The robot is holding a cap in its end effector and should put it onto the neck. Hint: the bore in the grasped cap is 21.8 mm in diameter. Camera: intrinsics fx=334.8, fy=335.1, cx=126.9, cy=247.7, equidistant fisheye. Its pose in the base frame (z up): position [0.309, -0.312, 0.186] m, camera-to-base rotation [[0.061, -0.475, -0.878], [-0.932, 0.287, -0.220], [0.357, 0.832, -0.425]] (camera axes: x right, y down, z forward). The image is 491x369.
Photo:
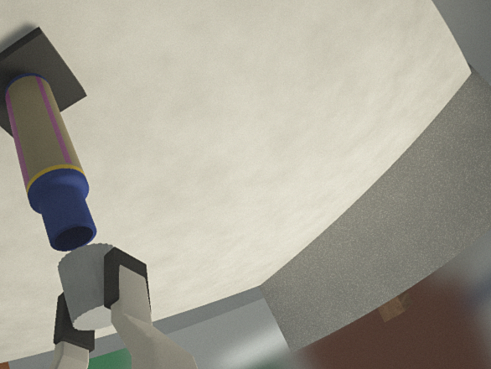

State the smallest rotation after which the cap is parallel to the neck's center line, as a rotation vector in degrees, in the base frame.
[3, -3, 0]

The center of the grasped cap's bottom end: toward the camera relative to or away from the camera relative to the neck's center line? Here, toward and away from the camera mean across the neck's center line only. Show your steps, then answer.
Leading end at [88, 261], neck at [73, 238]
Gap along the axis ≈ 10.5 mm
Pushed straight on, it lands at [80, 239]
Its miss has a component of 3.5 px away from the camera
Scale that way ≈ 1.22 px/mm
Offset = 3.5 / 1.22 = 2.9 mm
Answer: Away

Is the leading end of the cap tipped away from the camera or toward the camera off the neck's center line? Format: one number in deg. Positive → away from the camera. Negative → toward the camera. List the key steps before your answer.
If it were straight, the cap would be seen about 65° from end-on
It's seen about 61° from end-on
Its tail end leans 65 - 61 = 4° toward the camera, so its leading end points away from the camera
Answer: 4

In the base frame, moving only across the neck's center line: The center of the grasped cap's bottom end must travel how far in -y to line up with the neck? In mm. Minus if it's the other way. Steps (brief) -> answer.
Move right ≈ -2.5 mm, along [0.10, -0.99, 0.00]
Move away from the camera ≈ -2.9 mm, along [-0.99, -0.10, 0.00]
y: -2.5 × -0.99 + -2.9 × -0.1 = 2.8 mm
Answer: -2.8

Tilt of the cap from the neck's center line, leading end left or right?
Right

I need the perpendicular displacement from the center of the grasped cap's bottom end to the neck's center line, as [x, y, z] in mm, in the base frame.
[2.6, 2.8, 0.0]

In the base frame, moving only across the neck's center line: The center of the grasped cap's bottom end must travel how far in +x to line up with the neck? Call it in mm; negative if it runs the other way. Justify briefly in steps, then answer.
Move right ≈ -2.5 mm, along [0.10, -0.99, 0.00]
Move away from the camera ≈ -2.9 mm, along [-0.99, -0.10, 0.00]
x: -2.5 × 0.1 + -2.9 × -0.99 = 2.6 mm
Answer: 2.6

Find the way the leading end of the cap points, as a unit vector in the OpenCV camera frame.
[-0.31, -0.82, 0.48]

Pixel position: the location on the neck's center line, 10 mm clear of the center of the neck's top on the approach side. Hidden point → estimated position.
[81, 259]

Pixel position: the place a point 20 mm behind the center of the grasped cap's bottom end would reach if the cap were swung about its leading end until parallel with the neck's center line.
[105, 306]
